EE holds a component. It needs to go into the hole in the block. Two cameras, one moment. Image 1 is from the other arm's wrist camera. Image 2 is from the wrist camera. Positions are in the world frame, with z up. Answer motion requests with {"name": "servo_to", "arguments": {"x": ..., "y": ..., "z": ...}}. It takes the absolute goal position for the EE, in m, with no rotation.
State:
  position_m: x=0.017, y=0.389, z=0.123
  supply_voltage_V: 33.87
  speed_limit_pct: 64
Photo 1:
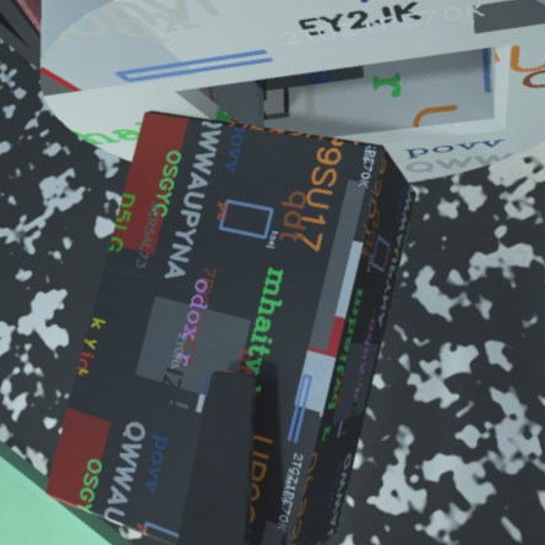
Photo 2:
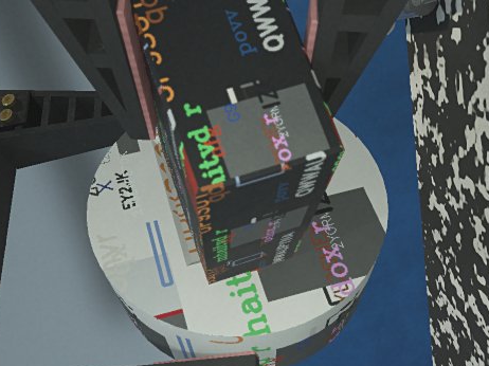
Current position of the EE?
x=0.017, y=0.389, z=0.123
